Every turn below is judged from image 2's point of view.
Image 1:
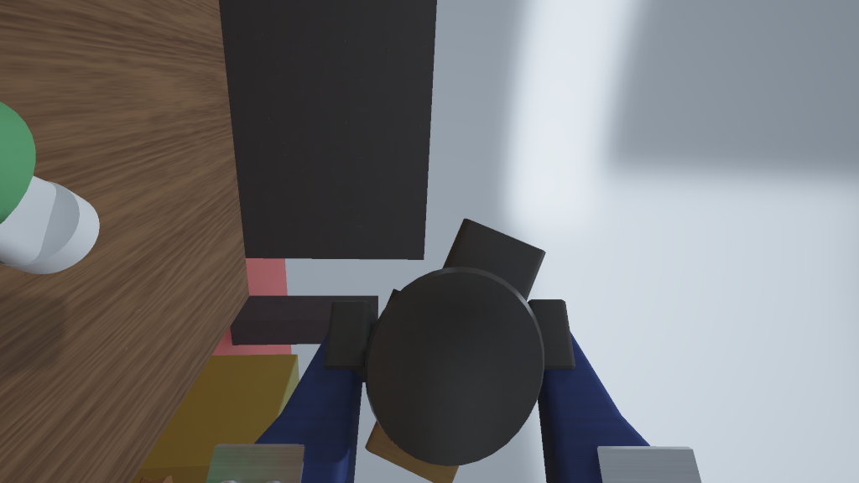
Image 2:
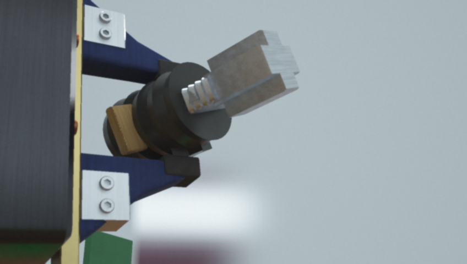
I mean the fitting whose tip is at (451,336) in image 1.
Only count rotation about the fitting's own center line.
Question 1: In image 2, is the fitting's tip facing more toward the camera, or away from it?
toward

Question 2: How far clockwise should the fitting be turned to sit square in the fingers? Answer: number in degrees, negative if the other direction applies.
24
